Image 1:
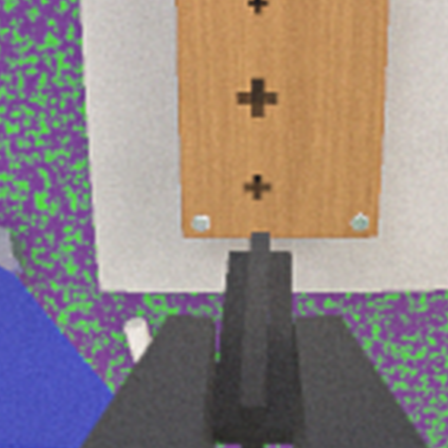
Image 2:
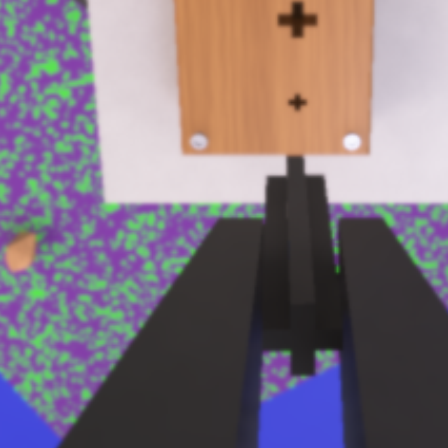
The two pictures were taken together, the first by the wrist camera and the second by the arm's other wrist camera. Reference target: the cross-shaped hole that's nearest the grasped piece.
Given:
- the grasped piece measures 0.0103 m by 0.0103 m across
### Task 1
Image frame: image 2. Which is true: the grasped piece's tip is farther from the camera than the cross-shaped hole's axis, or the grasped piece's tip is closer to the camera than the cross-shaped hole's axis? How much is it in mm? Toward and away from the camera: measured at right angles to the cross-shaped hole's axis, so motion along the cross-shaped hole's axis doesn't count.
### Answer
Closer, 2.5 mm

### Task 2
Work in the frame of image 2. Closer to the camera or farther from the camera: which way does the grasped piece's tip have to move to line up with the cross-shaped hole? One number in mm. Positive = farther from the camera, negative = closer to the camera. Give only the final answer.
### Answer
+2.5

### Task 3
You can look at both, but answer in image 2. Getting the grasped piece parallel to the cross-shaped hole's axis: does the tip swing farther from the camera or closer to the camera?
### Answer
Closer

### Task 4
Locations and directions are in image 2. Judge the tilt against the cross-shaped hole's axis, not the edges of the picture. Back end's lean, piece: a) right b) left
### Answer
a

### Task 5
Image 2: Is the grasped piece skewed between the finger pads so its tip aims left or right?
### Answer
Left
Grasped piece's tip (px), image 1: (260, 258)
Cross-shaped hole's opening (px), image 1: (257, 98)
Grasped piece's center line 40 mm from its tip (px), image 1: (252, 428)
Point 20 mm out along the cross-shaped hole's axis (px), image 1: (258, 122)
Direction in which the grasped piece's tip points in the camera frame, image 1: [0.03, -0.35, 0.93]
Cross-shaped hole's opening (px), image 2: (297, 19)
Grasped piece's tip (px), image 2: (295, 182)
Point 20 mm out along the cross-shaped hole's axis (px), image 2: (297, 48)
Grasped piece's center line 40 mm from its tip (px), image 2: (302, 332)
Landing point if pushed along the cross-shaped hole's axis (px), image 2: (297, 11)
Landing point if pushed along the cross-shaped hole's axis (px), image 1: (257, 107)

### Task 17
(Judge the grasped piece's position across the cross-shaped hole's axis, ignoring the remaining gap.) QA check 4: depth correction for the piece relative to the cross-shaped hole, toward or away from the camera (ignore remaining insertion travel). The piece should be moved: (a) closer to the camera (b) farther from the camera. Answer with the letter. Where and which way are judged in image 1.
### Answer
a

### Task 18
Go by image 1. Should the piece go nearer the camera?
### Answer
Yes

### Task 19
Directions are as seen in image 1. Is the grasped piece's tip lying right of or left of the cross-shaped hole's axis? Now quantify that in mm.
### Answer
0.0 mm
